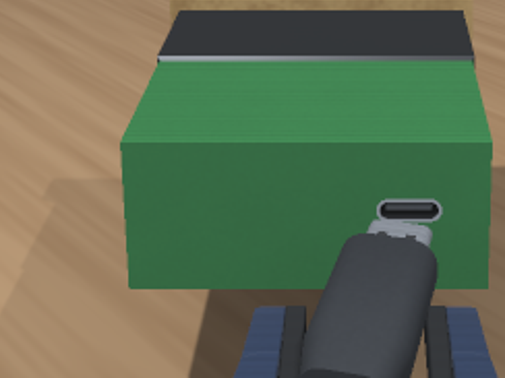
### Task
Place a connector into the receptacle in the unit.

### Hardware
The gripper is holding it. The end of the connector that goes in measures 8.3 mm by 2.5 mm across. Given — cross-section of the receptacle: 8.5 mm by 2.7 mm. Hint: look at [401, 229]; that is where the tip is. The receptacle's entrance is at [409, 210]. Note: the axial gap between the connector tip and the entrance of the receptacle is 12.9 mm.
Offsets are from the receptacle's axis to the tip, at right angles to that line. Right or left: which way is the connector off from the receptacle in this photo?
It's off to the left.

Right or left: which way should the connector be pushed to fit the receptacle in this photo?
It should be pushed to the right.

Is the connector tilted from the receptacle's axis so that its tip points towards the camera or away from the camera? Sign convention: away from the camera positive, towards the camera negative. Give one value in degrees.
-1

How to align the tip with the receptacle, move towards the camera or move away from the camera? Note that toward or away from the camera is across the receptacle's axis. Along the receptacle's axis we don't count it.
away

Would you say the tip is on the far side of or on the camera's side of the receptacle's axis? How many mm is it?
camera's side, 5.0 mm

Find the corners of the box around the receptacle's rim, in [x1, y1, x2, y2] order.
[380, 201, 438, 218]

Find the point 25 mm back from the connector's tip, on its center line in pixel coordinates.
[355, 360]

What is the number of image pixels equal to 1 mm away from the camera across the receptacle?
6.2

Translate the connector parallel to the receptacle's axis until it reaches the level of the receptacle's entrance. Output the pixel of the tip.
[398, 179]

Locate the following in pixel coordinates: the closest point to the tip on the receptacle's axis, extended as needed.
[413, 262]

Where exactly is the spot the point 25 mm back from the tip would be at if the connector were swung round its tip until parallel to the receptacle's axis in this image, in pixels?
[408, 358]

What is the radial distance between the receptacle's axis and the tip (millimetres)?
5.1 mm
